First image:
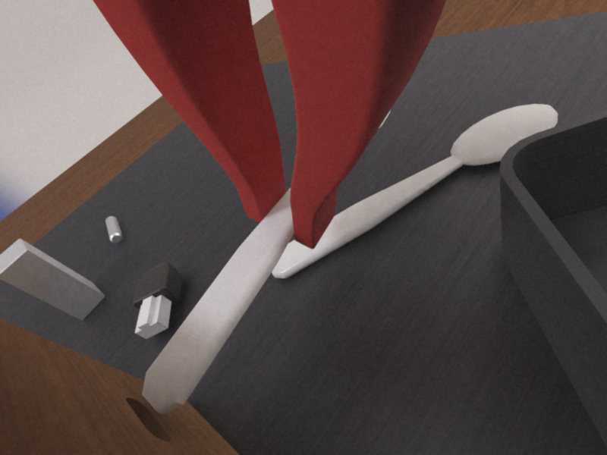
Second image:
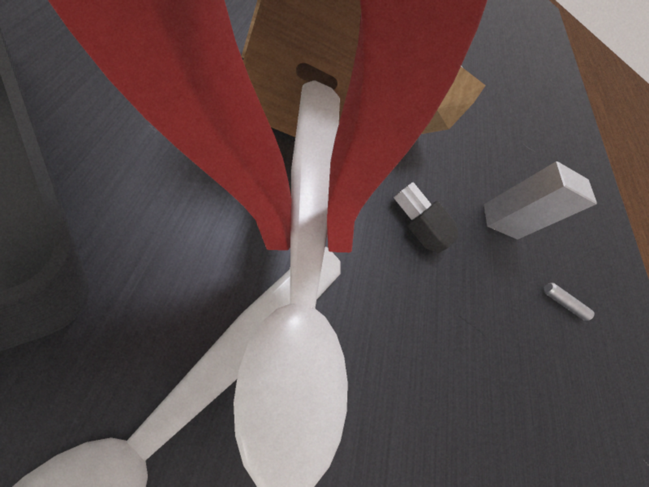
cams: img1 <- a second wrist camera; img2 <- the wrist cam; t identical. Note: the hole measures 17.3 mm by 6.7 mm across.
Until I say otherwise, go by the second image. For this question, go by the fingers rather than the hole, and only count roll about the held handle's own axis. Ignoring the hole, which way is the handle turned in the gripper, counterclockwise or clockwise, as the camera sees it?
It's turned clockwise in the gripper.

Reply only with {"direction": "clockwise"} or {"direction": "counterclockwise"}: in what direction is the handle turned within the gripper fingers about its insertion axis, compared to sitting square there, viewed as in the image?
{"direction": "clockwise"}

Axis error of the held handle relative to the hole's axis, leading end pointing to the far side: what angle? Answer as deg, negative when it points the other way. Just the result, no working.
1

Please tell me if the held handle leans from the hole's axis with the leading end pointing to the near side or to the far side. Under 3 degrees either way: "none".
none

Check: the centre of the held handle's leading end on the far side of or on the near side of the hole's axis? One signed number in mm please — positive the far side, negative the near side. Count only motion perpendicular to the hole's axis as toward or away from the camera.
2.4

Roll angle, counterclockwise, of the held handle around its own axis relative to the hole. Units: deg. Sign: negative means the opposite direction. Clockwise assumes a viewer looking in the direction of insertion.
2

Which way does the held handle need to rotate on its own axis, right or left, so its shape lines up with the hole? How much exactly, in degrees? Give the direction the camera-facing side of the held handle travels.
2 degrees right

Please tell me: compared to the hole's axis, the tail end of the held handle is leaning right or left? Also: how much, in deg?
1 degree right
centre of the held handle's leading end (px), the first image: (153, 403)
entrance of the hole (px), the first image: (147, 418)
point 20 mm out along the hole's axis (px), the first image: (204, 339)
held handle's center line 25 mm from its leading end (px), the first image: (216, 312)
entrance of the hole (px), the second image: (316, 77)
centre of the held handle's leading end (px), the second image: (321, 87)
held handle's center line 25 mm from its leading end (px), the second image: (317, 133)
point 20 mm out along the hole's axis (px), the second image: (312, 113)
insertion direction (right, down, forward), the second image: [0.07, -0.88, 0.47]
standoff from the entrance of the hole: 2.2 mm
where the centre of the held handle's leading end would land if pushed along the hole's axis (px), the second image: (322, 83)
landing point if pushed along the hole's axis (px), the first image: (146, 412)

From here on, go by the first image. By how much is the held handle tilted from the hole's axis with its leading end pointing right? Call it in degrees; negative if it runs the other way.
1
